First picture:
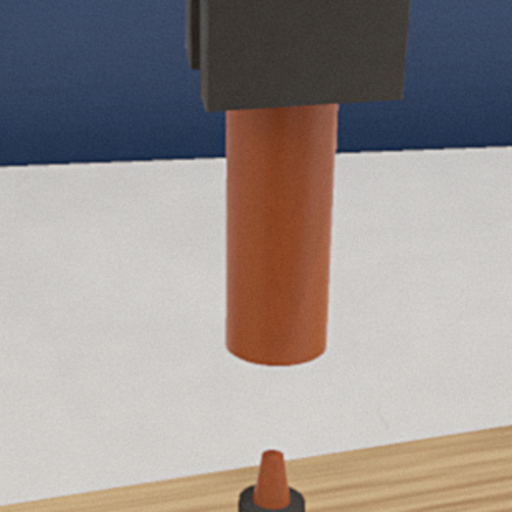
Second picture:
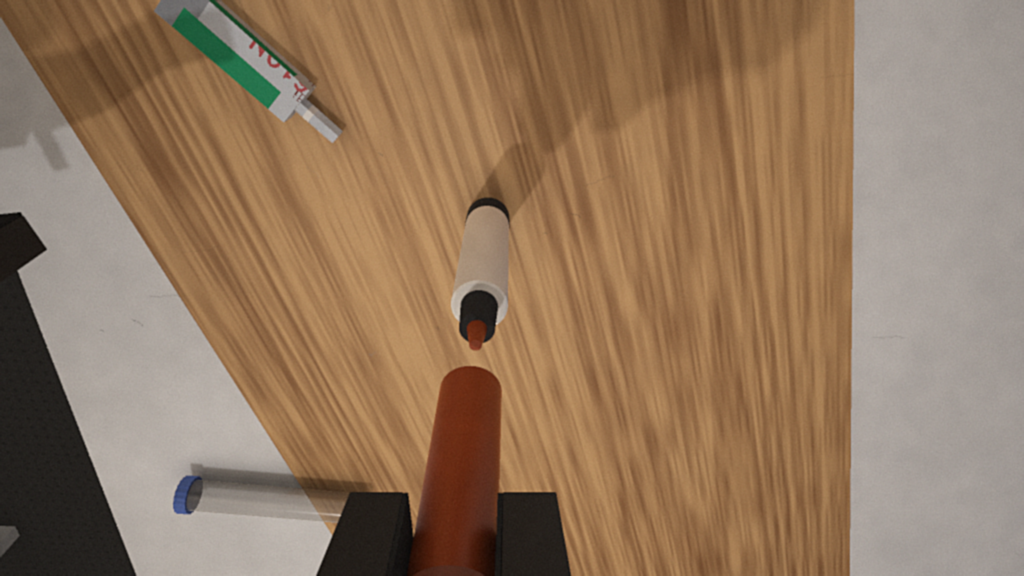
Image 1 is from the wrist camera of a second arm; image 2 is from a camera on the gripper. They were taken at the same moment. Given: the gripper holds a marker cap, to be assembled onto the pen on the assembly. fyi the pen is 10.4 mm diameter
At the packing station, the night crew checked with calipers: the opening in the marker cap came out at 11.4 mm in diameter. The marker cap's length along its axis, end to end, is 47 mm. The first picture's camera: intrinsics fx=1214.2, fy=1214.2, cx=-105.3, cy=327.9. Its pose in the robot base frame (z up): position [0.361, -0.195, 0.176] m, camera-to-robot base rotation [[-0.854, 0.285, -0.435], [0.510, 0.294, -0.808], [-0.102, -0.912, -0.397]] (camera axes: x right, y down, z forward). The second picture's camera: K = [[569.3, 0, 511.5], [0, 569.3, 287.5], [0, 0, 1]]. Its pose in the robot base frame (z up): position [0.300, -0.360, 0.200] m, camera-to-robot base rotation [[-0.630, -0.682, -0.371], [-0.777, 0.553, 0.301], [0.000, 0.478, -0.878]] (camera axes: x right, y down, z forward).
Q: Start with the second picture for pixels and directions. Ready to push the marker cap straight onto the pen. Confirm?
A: Yes. It's lined up and straight, so slide it straight on.

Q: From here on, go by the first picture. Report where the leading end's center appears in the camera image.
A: (275, 346)

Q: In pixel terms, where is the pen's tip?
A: (272, 454)

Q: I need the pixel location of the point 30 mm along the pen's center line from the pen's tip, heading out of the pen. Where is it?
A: (277, 258)

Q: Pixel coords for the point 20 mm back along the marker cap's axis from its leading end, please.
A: (278, 208)

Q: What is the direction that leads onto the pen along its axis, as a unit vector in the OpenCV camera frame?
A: [0.10, 0.91, 0.40]

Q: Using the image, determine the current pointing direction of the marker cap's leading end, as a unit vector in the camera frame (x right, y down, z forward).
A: [0.10, 0.91, 0.40]

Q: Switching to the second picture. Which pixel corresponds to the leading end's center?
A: (471, 390)

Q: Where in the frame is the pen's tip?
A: (475, 345)

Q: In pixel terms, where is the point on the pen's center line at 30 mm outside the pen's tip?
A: (466, 431)

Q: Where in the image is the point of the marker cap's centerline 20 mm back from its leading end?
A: (464, 458)

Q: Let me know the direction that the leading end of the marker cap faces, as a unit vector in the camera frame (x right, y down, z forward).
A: [0.00, -0.48, 0.88]

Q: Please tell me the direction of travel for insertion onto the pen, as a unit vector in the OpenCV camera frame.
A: [0.00, -0.48, 0.88]

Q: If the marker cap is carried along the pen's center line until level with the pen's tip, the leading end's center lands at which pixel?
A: (475, 345)

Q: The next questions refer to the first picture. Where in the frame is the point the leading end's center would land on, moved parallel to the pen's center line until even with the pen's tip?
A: (272, 454)
